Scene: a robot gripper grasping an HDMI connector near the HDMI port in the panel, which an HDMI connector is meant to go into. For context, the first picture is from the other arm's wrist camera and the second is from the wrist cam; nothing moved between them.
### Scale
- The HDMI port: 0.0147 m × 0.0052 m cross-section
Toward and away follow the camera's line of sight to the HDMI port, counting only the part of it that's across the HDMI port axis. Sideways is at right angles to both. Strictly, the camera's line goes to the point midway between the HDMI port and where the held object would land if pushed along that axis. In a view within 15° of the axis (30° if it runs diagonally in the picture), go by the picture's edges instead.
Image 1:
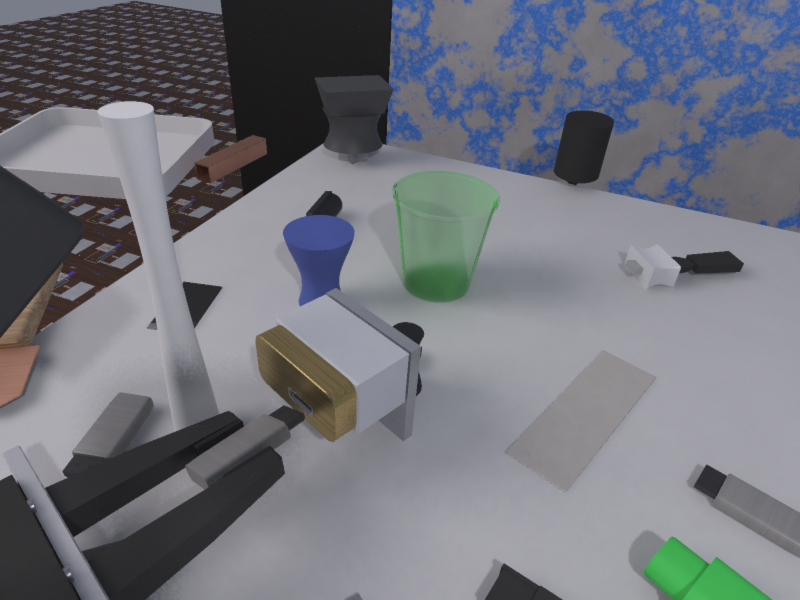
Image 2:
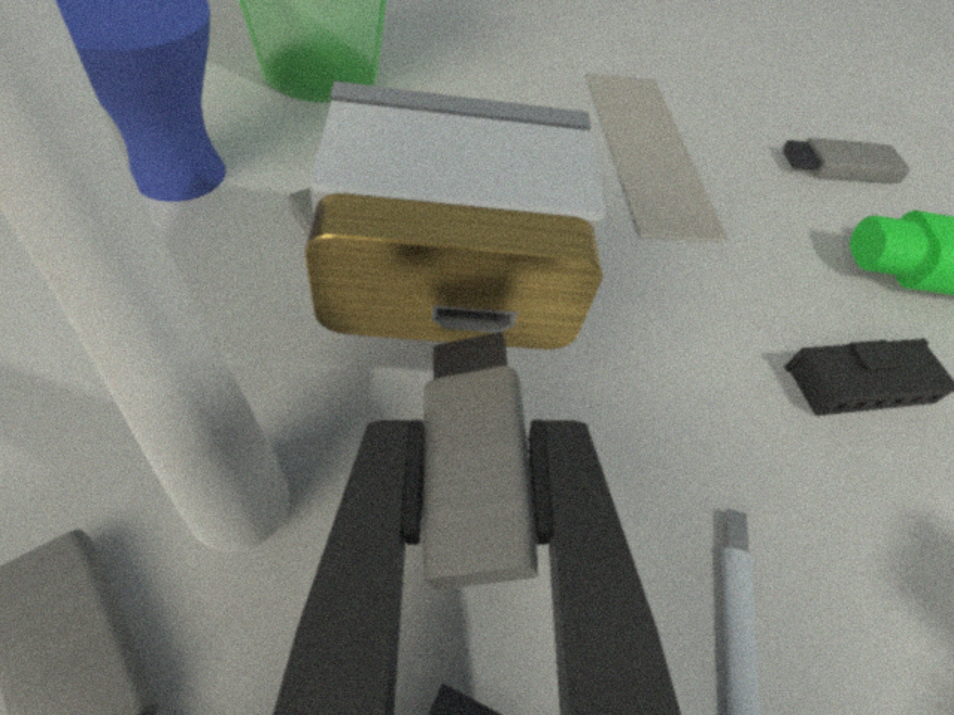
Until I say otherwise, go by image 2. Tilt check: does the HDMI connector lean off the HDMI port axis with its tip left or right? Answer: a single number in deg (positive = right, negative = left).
-3
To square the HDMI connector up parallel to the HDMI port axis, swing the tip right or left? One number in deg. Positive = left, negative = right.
-3
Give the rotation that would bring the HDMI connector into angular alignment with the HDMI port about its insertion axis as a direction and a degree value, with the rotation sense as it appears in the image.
clockwise 23 deg
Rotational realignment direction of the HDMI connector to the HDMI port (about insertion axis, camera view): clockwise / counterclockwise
clockwise
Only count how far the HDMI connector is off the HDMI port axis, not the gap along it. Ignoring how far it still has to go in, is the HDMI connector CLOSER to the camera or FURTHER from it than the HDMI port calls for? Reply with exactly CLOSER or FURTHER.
FURTHER
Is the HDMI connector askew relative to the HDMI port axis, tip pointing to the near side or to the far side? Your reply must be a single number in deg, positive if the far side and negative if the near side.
-1
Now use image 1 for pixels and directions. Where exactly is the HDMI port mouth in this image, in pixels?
(300, 402)
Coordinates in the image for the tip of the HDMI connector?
(295, 413)
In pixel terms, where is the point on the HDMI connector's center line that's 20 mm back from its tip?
(254, 440)
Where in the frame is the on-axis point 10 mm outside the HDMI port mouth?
(279, 415)
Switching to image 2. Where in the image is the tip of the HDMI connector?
(470, 344)
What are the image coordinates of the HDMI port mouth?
(473, 319)
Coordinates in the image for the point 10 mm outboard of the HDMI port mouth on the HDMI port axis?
(473, 361)
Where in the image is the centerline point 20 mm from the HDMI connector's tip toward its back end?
(474, 434)
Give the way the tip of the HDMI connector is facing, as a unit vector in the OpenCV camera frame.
[-0.05, -0.82, 0.57]
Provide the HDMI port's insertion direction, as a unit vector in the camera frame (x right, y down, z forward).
[0.00, -0.81, 0.59]
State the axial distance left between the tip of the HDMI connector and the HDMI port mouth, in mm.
2.7
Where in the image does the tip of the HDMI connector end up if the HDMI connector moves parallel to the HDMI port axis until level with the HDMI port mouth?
(470, 333)
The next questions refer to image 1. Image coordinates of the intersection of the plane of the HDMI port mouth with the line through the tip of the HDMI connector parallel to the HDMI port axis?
(300, 409)
